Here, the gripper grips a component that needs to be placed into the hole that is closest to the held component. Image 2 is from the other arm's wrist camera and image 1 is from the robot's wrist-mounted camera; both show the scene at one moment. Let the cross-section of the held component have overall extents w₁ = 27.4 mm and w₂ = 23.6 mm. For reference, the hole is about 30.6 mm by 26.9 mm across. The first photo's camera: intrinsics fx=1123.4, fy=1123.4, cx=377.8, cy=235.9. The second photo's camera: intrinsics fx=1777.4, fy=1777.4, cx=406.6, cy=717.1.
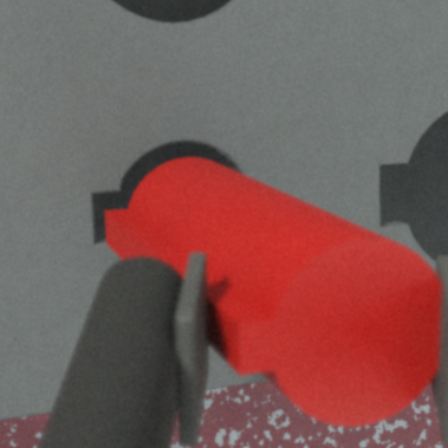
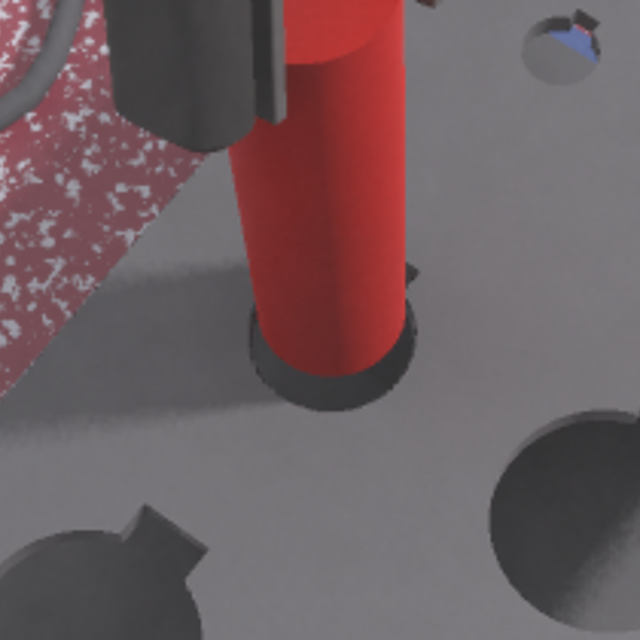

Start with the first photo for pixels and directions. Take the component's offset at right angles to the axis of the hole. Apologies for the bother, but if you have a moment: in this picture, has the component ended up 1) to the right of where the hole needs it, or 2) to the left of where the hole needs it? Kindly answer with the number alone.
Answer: 2
